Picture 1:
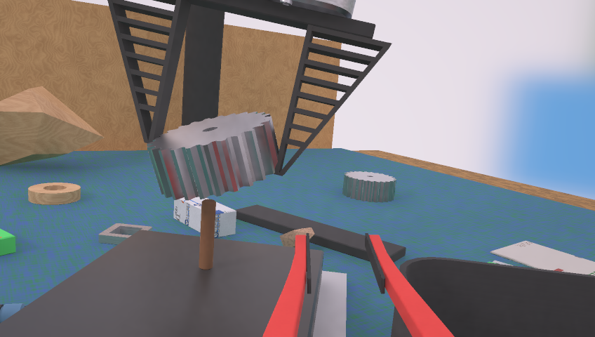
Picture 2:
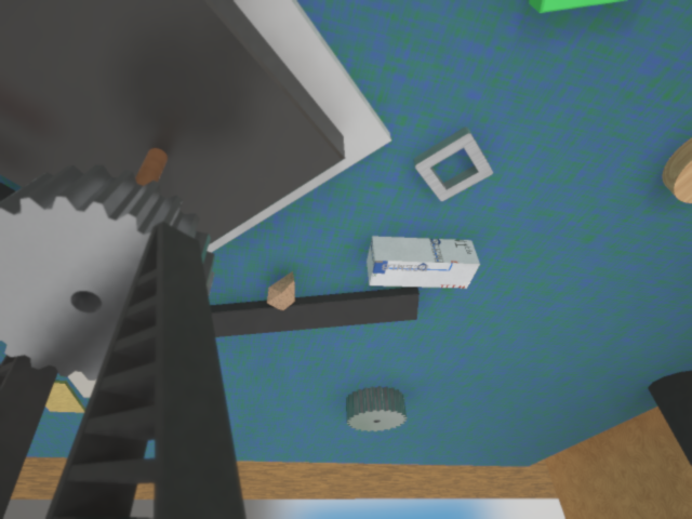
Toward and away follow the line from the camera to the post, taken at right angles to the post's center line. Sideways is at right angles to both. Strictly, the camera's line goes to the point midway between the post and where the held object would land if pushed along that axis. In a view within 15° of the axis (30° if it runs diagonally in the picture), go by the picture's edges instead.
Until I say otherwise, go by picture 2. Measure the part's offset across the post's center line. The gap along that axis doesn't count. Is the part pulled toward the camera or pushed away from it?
pushed

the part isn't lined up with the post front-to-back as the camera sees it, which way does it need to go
forward, toward the camera

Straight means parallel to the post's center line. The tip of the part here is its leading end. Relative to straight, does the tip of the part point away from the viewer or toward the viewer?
away

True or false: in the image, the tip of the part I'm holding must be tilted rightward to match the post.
False

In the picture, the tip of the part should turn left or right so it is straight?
left

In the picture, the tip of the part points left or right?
right
